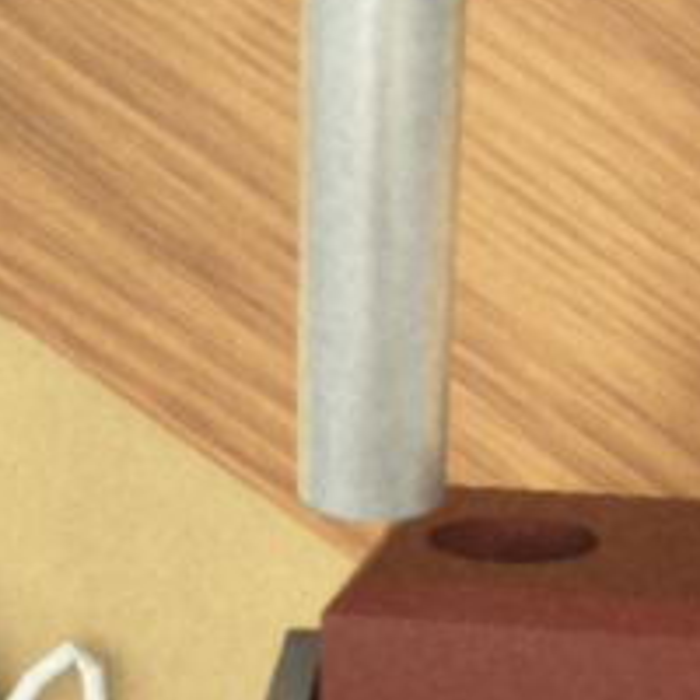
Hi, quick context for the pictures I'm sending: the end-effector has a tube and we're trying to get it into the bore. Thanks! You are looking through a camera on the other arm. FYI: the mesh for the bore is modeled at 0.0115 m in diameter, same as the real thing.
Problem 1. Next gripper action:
Swing the tube's rear end 11 degrees away from the camera, pivoting on its tip. Move the tube 8.9 mm right and 8.7 mm away from the camera. Then push it straight in.
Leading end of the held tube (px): [371, 488]
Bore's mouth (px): [512, 538]
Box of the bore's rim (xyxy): [425, 516, 599, 563]
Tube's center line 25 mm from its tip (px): [382, 75]
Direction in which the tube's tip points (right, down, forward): [-0.06, 0.90, 0.44]
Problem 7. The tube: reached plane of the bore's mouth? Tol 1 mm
No
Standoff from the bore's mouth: 5.5 mm
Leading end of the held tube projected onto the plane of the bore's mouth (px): [371, 575]
